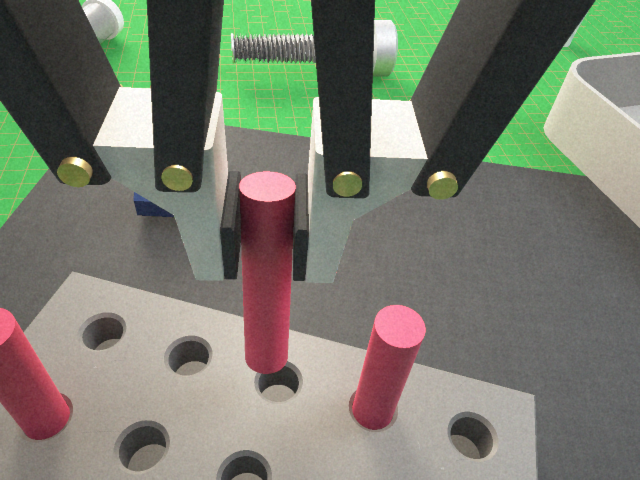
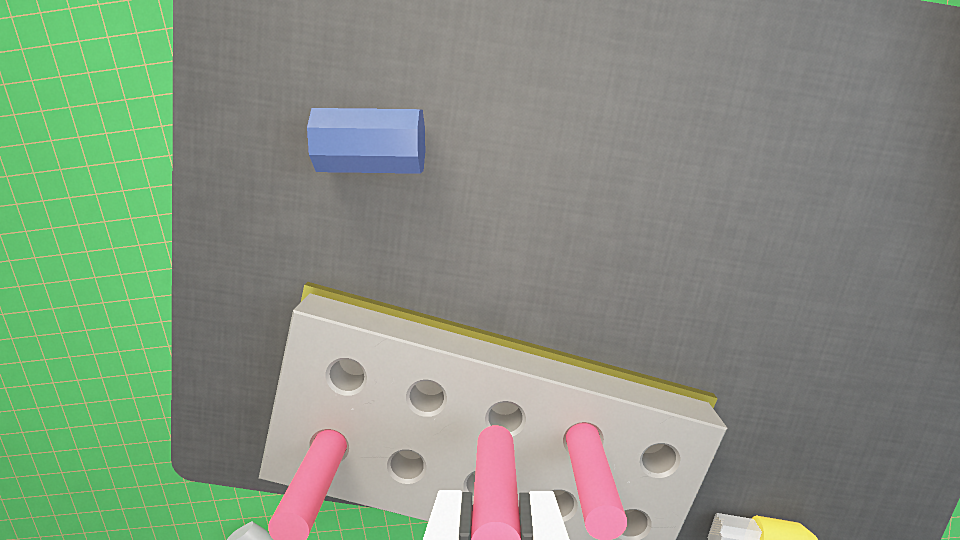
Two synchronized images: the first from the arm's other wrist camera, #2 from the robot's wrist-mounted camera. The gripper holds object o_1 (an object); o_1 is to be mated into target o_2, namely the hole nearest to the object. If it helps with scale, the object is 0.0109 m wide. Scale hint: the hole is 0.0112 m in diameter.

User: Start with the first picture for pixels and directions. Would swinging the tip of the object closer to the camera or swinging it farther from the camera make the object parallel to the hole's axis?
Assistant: farther
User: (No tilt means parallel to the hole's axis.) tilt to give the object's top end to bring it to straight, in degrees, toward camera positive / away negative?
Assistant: +9°
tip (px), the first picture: [266, 356]
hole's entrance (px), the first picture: [278, 381]
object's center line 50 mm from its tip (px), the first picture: [267, 189]
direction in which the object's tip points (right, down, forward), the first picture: [-0.07, 0.79, 0.61]
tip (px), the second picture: [495, 442]
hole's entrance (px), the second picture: [505, 419]
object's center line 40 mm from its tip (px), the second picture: [495, 517]
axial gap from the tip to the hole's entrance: 13.0 mm
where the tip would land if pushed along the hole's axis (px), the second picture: [495, 419]
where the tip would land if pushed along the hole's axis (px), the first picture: [266, 381]
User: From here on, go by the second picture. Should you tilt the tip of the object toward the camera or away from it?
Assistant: toward
